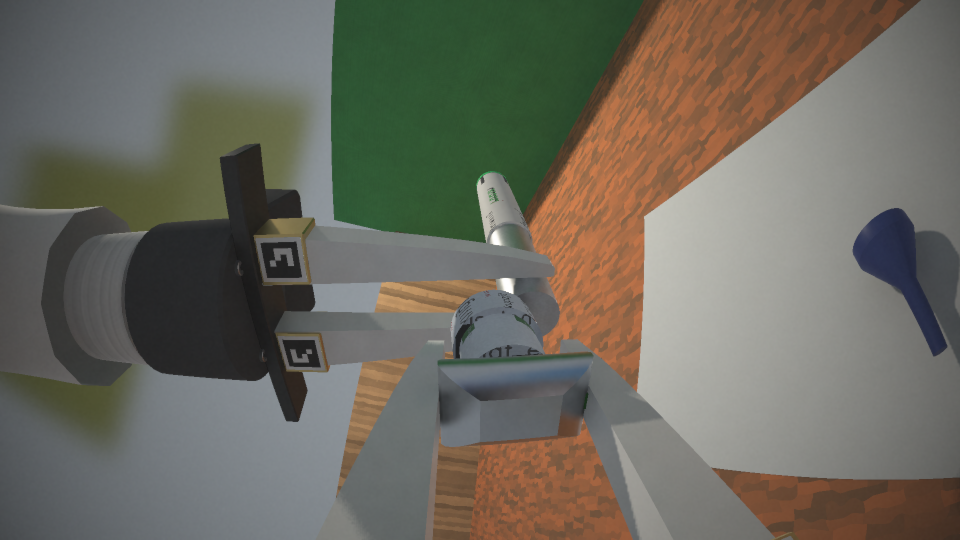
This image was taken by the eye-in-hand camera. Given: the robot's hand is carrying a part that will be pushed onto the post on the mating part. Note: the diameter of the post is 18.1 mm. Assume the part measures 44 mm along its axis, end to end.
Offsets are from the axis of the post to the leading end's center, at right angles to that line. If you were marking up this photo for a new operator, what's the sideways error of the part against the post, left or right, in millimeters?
Left, 12.6 mm

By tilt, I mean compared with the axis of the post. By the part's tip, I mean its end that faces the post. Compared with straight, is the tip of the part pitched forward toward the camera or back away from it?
The tip is pitched back away from the camera.

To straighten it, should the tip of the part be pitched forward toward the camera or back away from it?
The tip should be pitched forward toward the camera.

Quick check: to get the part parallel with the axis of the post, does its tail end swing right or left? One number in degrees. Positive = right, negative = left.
-5

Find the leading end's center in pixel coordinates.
[492, 328]

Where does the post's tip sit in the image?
[531, 316]

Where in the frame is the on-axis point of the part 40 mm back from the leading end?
[517, 408]

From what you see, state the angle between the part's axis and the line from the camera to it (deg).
27°

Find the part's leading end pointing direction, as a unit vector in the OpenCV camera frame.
[-0.11, -0.30, 0.95]

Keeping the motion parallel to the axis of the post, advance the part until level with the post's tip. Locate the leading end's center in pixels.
[490, 319]
